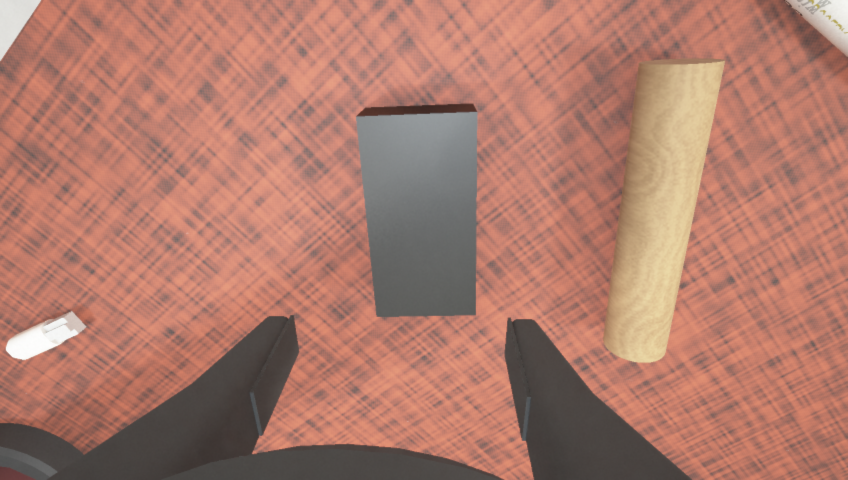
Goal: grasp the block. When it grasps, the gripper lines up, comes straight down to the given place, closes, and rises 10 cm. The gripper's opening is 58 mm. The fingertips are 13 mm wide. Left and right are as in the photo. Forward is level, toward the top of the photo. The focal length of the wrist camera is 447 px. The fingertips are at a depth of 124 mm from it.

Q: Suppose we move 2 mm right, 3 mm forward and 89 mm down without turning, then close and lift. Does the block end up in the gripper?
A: Yes
